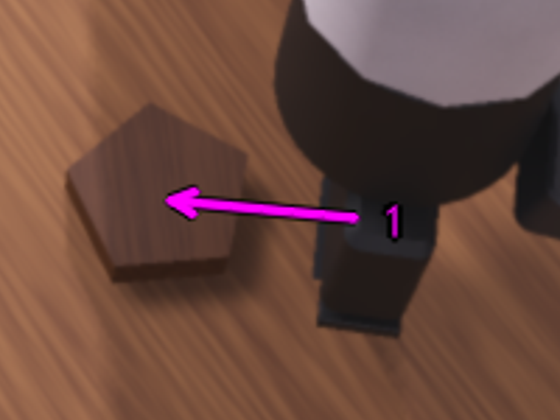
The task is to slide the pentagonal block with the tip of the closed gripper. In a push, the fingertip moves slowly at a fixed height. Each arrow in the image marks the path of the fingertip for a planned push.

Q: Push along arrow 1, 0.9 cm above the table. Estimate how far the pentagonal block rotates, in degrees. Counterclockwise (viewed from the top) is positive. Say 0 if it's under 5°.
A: 0

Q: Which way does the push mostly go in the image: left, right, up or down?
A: left

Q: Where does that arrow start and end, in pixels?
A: From [354, 218] to [171, 200]
